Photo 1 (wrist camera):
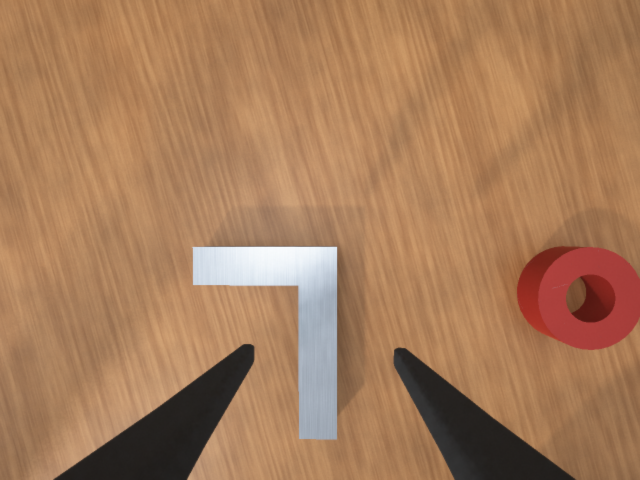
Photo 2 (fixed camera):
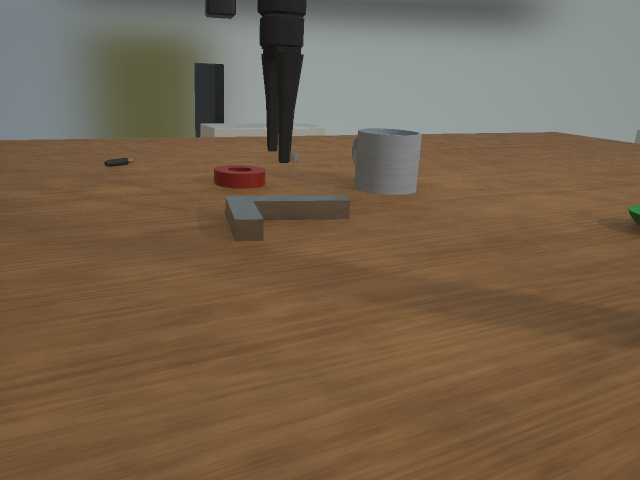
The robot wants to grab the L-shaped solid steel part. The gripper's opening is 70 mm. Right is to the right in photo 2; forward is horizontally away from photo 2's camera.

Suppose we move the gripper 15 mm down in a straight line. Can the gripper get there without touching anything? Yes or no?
Yes
